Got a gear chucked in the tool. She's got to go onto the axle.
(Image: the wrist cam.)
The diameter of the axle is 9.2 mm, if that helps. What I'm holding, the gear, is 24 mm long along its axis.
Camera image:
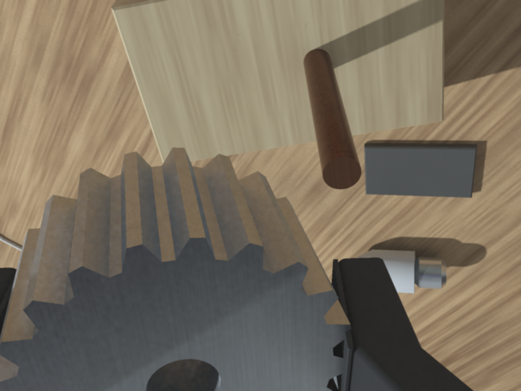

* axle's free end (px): (341, 173)
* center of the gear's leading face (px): (169, 275)
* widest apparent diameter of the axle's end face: 39 px
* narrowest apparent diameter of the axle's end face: 32 px
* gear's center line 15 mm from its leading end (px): (177, 339)
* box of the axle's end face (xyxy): [322, 156, 361, 189]
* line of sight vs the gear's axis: 38°
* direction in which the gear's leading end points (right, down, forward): [-0.21, -0.49, 0.84]
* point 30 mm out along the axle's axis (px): (361, 259)
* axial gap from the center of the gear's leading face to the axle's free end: 0.0424 m
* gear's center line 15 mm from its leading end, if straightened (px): (157, 347)
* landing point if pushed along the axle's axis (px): (192, 144)

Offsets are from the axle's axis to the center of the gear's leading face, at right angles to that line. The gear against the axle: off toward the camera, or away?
toward the camera

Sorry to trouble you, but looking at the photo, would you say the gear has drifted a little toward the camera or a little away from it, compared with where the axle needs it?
toward

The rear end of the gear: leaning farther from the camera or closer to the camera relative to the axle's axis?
closer

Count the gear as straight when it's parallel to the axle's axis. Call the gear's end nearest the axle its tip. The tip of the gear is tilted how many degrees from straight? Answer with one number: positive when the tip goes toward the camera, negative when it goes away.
-5°

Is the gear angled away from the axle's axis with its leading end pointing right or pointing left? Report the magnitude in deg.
12° left
